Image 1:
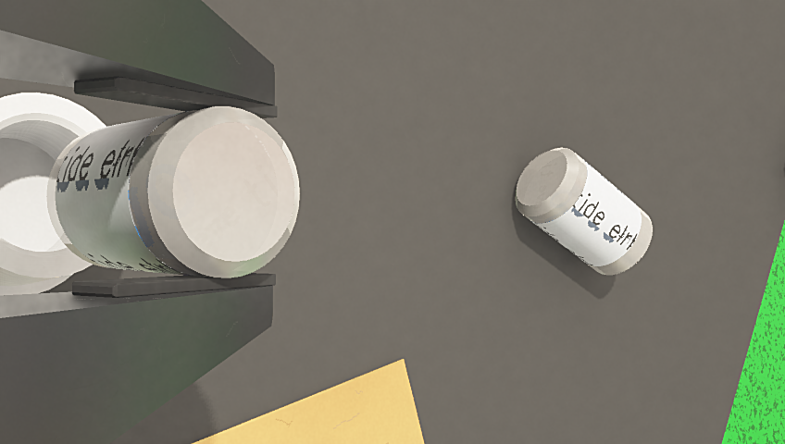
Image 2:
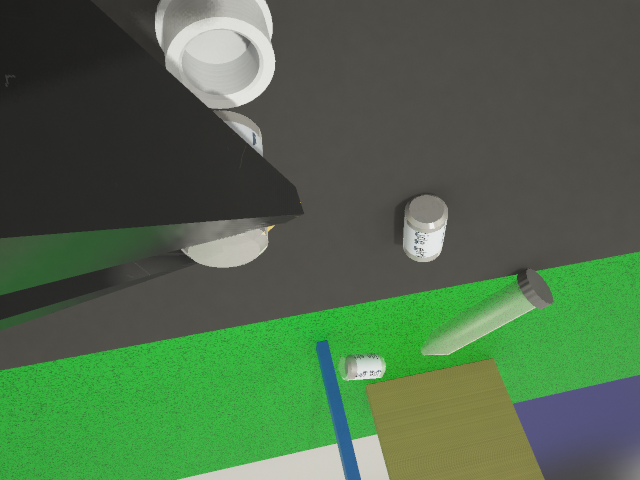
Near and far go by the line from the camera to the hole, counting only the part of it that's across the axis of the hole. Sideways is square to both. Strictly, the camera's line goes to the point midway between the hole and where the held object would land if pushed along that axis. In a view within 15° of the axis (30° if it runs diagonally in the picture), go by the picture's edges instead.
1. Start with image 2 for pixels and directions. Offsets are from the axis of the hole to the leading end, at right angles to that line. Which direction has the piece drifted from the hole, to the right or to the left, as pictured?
It has drifted to the left.

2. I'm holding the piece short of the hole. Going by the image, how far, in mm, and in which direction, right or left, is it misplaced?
2.6 mm, left

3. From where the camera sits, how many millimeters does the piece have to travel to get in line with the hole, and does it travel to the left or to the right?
2.6 mm, to the right

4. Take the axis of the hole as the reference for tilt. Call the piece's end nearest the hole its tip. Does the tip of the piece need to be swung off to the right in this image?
No.

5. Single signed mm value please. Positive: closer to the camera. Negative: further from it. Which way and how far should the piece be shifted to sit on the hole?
4.8

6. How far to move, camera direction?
4.8 mm toward the camera.

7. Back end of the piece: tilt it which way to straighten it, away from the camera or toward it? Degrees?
Toward the camera, 4°
